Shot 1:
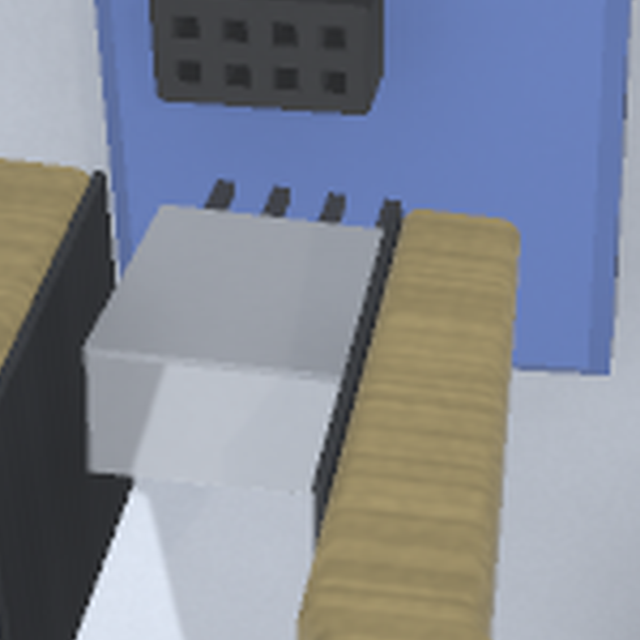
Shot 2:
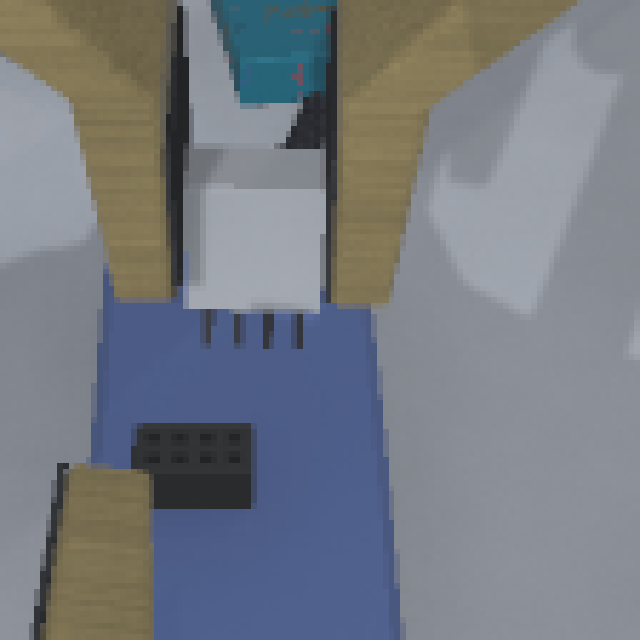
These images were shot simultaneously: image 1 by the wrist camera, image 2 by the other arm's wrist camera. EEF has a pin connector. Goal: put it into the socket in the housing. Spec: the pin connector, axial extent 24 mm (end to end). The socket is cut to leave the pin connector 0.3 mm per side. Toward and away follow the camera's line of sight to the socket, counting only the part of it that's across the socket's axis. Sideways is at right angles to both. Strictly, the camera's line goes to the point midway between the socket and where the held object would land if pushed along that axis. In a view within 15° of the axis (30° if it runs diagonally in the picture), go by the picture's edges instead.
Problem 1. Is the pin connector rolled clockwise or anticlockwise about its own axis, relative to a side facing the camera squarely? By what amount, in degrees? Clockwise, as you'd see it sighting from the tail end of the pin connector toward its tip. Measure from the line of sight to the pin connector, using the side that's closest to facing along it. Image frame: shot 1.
anticlockwise, 17.8°
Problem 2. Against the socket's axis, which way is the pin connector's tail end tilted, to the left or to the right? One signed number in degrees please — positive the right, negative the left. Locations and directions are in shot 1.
-0.7
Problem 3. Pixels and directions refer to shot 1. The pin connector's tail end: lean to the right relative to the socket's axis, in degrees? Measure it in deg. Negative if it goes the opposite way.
-0.7
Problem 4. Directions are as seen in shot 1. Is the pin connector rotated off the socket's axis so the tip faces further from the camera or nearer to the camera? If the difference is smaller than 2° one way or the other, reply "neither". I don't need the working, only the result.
neither
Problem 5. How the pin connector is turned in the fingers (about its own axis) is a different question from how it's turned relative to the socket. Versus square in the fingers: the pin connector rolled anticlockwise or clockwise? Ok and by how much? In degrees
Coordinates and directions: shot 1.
0.0°
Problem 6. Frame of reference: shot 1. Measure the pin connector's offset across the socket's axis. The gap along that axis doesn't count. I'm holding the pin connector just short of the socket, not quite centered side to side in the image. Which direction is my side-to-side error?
Rightward.
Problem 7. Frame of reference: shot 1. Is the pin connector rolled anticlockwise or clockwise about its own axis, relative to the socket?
clockwise
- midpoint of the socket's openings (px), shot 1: (260, 56)
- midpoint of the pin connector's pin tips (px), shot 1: (308, 222)
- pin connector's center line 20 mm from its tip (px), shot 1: (242, 387)
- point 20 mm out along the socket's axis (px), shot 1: (196, 185)
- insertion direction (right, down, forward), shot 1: [0.01, -0.53, 0.85]
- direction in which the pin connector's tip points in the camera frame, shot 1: [0.01, -0.51, 0.86]
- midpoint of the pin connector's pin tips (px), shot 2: (253, 334)
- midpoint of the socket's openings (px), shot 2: (193, 446)
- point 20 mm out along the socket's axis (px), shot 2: (190, 334)
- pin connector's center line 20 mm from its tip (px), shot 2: (255, 198)
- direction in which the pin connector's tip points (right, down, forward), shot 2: [0.03, 0.63, 0.77]
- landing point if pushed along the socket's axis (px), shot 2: (251, 454)
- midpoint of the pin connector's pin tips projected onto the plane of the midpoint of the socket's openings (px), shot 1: (362, 80)
